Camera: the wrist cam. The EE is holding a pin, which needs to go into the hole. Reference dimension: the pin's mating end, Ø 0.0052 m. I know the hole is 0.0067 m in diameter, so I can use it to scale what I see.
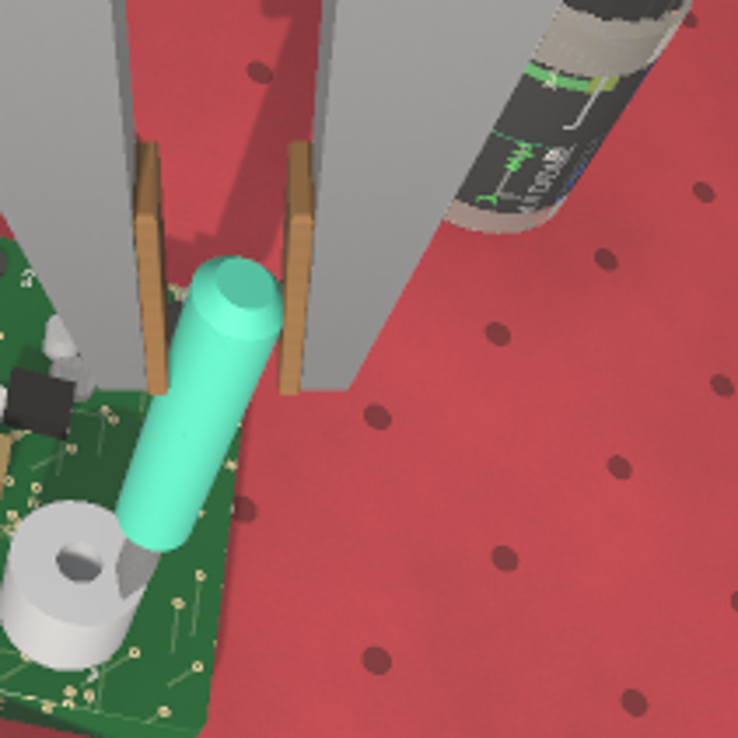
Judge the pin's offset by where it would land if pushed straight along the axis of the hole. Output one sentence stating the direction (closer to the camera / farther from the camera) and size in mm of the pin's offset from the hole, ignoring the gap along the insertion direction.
The pin is 3 mm closer to the camera.
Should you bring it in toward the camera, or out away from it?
Out away from it
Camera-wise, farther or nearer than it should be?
Nearer
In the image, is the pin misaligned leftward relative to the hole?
No
